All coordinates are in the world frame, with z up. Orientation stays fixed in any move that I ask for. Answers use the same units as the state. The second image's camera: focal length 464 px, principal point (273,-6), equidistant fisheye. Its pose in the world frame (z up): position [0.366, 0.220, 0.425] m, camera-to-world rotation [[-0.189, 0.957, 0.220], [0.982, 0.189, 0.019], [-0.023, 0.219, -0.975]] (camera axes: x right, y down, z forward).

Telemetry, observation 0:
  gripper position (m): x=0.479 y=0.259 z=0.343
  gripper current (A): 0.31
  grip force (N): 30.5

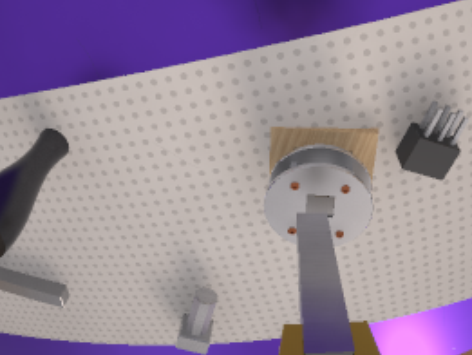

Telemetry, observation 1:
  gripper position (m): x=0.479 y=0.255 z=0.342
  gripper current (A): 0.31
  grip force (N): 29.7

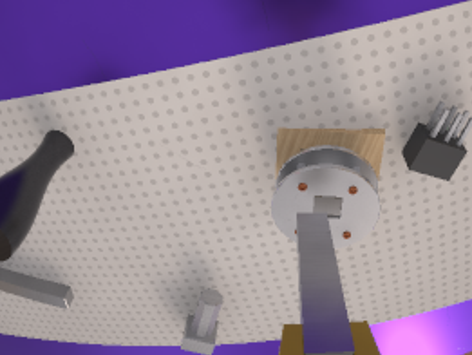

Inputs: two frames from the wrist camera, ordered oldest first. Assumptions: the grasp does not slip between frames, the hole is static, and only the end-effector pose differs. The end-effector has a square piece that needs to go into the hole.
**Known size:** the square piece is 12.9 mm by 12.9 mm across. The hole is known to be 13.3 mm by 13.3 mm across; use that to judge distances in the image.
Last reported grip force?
29.7 N
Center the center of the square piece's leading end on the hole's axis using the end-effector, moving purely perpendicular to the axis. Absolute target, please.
x=0.481 y=0.262 z=0.343
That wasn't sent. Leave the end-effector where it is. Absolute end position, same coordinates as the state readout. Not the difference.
x=0.479 y=0.255 z=0.342
